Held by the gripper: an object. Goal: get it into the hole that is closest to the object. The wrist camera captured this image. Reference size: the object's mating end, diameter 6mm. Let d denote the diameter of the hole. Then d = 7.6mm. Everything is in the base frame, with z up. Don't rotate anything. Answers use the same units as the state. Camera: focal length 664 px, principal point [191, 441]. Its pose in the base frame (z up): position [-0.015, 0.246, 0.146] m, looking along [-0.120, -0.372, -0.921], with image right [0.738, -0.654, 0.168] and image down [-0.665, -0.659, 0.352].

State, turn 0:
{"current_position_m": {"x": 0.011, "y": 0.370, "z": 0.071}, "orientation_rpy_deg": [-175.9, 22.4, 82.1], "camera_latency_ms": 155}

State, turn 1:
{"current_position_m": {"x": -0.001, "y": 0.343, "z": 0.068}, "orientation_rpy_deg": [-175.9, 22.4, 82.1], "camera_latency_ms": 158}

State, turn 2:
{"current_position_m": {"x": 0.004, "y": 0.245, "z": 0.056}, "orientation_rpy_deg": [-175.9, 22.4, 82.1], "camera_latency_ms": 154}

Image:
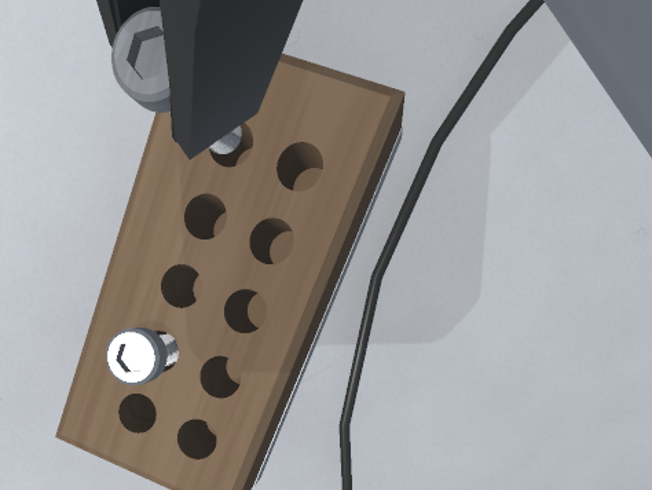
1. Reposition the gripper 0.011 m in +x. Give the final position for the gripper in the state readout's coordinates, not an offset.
{"x": 0.015, "y": 0.245, "z": 0.056}

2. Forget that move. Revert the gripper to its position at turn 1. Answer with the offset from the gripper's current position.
{"x": -0.005, "y": 0.098, "z": 0.012}

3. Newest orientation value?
[-175.9, 22.4, 82.1]
